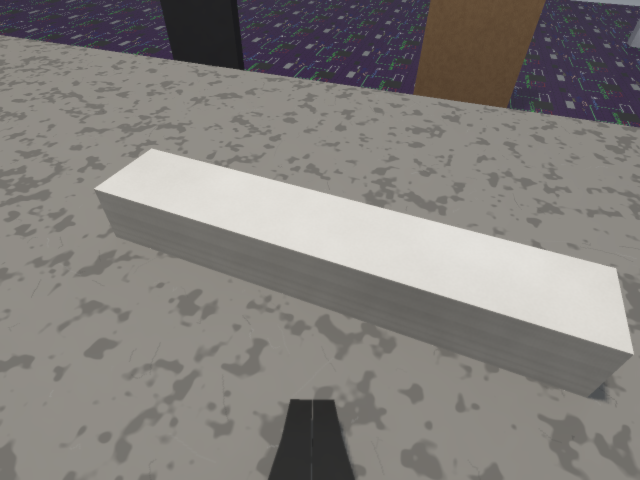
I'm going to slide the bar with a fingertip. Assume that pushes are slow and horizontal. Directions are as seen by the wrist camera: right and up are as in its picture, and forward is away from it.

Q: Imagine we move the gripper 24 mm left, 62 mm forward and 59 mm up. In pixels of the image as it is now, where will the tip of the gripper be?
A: (261, 219)

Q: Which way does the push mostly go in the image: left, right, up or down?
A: up

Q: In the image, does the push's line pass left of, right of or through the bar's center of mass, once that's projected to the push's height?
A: Left of it

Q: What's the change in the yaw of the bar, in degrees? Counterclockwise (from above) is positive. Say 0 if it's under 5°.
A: -18
